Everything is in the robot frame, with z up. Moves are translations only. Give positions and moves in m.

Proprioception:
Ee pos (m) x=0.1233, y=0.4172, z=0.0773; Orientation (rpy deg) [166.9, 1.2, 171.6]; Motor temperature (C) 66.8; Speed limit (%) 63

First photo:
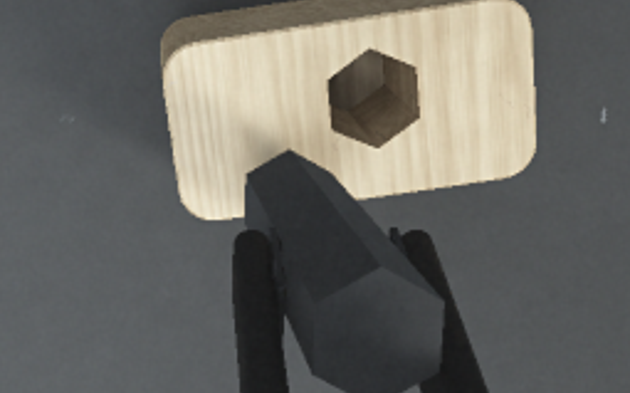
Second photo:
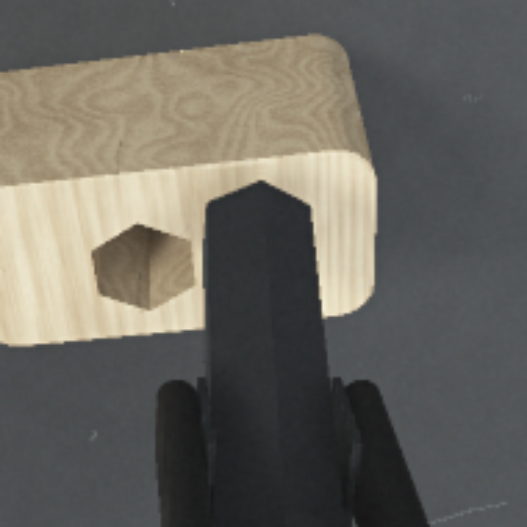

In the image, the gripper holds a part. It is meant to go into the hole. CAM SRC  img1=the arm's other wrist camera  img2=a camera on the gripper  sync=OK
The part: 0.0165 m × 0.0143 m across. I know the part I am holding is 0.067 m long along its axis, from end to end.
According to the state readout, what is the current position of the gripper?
x=0.1233, y=0.4172, z=0.0773
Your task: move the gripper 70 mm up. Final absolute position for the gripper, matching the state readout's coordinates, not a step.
x=0.1233, y=0.4172, z=0.1473
